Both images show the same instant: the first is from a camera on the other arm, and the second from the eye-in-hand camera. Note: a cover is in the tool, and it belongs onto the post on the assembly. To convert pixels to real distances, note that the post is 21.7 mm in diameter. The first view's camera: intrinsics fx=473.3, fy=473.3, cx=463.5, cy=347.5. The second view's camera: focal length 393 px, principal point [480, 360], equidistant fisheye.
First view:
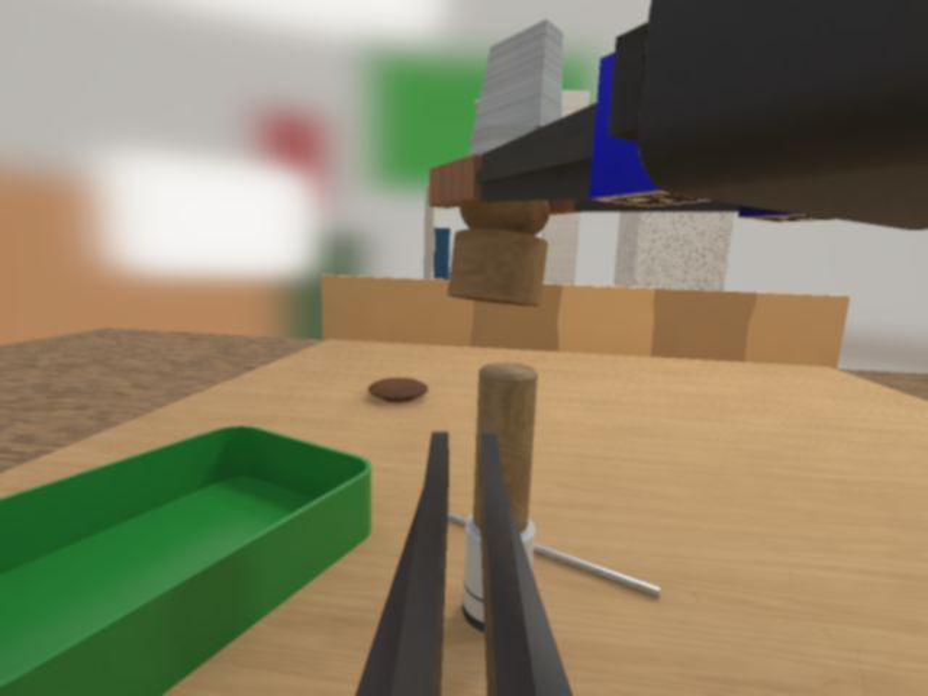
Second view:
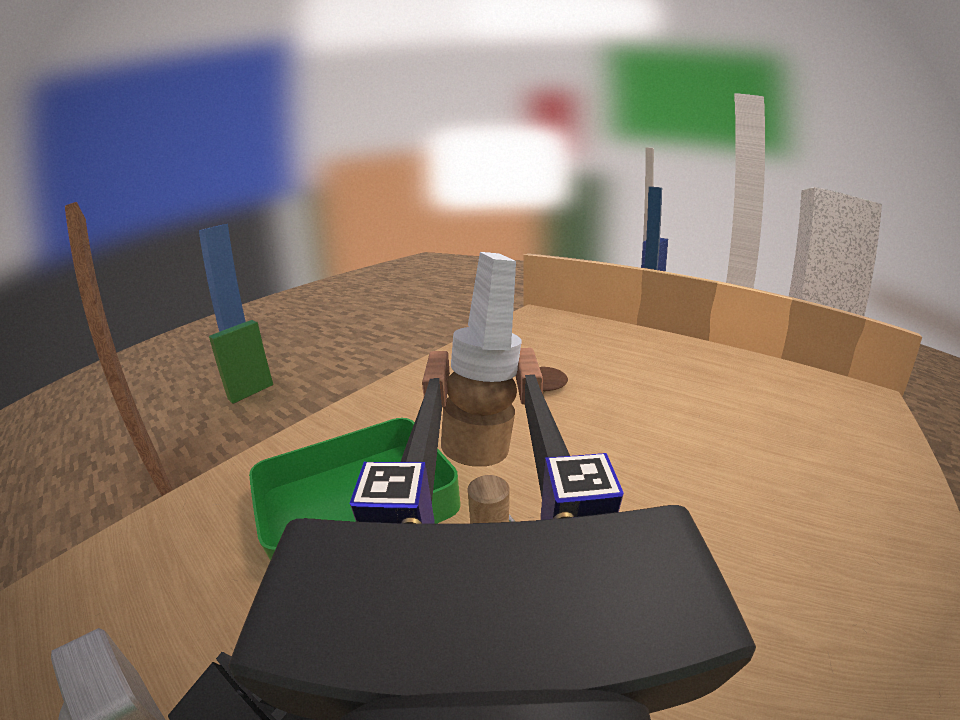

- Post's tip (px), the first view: [508, 368]
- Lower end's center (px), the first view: [493, 301]
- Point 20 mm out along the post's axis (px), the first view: [511, 313]
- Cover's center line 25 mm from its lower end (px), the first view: [502, 230]
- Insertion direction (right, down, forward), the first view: [-0.03, 0.98, 0.19]
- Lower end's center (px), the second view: [474, 446]
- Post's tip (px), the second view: [488, 486]
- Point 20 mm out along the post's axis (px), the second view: [487, 456]
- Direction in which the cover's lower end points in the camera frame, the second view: [-0.10, 0.93, 0.35]
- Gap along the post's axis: 24.4 mm
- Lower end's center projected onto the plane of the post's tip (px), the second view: [476, 483]
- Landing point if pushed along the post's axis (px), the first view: [490, 367]
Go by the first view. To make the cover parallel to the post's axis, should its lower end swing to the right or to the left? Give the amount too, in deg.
4.2° right
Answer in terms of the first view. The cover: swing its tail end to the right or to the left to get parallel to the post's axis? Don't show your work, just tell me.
Left
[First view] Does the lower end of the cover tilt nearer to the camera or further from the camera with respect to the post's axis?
Nearer
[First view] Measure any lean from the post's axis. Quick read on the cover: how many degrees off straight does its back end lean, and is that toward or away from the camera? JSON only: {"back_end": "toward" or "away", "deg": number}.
{"back_end": "away", "deg": 7.8}
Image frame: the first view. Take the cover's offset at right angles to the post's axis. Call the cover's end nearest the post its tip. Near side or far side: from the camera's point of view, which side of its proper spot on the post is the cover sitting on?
Near side
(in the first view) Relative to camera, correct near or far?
Far
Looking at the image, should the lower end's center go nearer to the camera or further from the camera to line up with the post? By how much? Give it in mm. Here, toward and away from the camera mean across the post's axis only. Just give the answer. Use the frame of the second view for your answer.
2.9 mm nearer
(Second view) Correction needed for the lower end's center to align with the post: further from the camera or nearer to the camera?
Nearer
